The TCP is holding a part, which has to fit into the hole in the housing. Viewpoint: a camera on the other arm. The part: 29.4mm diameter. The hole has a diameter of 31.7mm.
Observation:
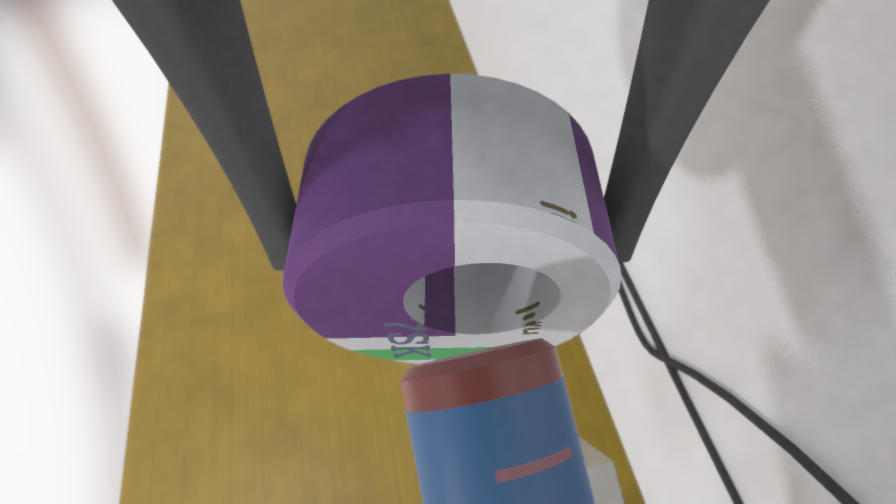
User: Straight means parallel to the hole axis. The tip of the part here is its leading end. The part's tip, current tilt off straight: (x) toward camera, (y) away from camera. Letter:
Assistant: x

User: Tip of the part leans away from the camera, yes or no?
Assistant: No

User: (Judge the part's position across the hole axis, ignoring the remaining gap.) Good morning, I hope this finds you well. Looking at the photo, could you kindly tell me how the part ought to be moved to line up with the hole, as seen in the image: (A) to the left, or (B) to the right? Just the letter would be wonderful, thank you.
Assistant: B

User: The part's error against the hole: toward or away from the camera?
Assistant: Toward

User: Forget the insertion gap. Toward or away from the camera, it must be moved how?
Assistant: Away from the camera

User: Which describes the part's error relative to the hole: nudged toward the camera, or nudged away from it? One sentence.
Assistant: It's nudged toward the camera.

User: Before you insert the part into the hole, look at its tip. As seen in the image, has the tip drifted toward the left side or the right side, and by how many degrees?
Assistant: The left side, 10 degrees

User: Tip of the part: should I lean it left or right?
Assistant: Right.

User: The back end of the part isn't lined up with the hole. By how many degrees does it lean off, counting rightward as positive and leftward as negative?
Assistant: +10°
